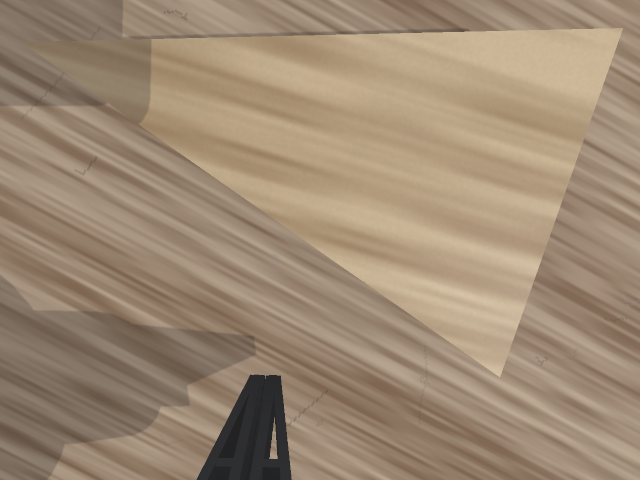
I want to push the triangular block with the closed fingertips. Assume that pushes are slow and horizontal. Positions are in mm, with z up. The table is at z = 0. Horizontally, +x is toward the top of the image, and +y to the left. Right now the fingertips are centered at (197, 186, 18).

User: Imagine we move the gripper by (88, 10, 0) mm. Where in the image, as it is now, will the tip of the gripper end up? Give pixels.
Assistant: (218, 22)

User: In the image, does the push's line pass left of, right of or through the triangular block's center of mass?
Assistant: Left of it

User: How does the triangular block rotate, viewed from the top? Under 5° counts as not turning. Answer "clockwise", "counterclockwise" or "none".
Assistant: clockwise
